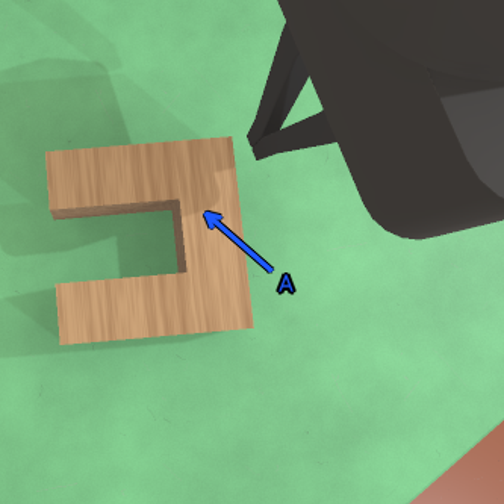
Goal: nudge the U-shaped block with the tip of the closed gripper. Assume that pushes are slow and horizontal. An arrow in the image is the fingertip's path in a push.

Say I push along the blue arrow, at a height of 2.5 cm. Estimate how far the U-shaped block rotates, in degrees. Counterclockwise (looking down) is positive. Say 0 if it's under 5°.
17
